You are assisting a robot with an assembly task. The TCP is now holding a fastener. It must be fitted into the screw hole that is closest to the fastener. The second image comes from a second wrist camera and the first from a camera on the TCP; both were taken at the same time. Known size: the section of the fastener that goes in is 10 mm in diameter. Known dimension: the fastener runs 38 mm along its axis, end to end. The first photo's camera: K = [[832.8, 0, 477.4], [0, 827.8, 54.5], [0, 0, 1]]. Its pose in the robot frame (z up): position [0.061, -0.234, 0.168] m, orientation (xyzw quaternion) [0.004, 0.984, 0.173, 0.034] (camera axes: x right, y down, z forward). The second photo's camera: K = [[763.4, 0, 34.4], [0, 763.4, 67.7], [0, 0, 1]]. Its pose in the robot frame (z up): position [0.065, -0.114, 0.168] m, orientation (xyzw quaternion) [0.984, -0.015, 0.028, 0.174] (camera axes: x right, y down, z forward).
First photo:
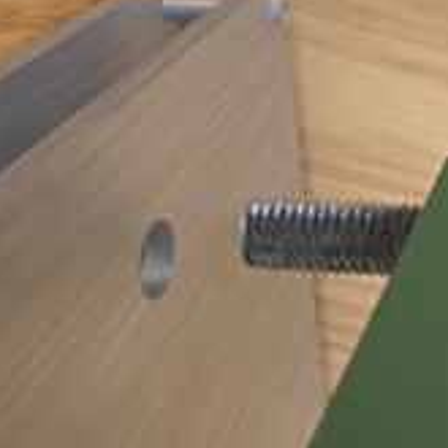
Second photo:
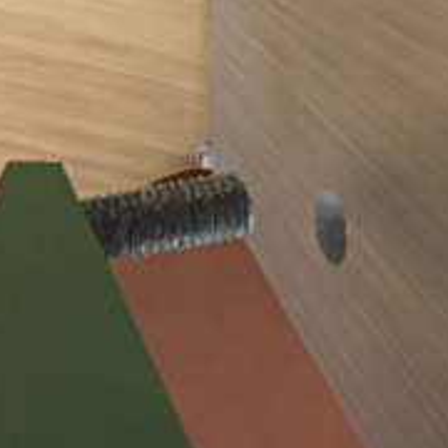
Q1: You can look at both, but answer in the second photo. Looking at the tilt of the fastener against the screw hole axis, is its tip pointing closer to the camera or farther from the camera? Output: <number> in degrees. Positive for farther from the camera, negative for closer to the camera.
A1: 5

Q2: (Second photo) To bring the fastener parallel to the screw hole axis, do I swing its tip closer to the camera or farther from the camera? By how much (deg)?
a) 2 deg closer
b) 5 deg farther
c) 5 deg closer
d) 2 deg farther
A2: c

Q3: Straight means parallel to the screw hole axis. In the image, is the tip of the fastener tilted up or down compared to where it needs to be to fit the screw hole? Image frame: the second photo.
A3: up

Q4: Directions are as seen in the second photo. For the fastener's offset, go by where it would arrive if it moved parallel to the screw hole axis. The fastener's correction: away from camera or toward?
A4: Toward the camera.

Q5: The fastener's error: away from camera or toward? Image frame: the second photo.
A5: Away from the camera.
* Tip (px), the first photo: (253, 232)
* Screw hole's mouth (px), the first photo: (158, 259)
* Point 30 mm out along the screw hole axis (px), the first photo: (385, 264)
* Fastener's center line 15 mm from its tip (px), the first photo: (356, 237)
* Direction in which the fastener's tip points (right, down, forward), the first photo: [-0.98, 0.00, 0.21]
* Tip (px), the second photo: (241, 203)
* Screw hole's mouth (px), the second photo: (330, 227)
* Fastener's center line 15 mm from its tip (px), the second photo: (144, 220)
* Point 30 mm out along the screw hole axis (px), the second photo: (118, 238)
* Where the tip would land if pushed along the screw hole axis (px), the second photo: (310, 200)
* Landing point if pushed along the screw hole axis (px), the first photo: (180, 231)
